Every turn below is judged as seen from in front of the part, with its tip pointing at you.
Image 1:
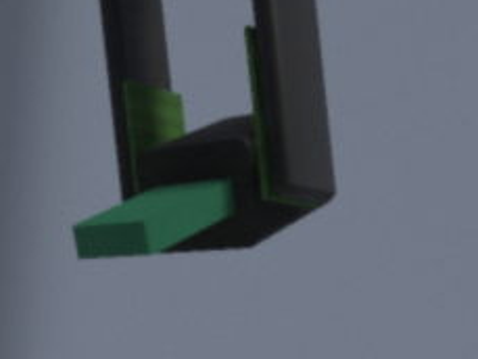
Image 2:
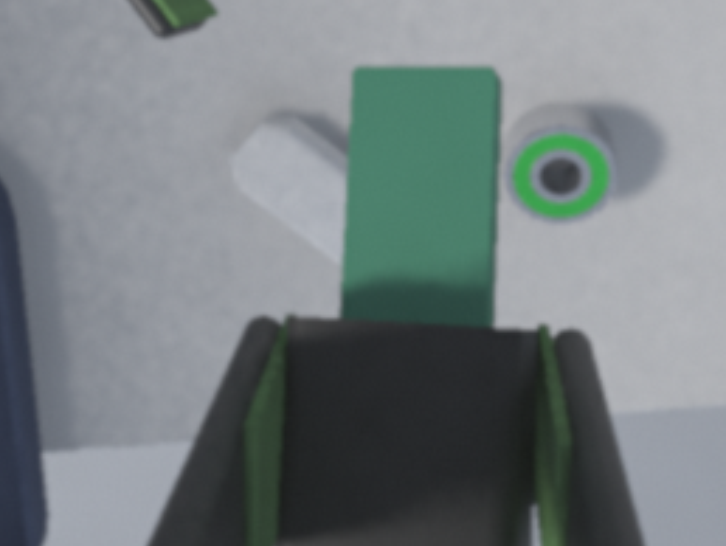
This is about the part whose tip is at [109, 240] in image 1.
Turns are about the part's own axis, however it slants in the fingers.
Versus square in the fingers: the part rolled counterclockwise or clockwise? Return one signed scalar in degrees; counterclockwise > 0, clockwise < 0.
-9.9

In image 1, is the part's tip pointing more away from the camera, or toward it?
toward
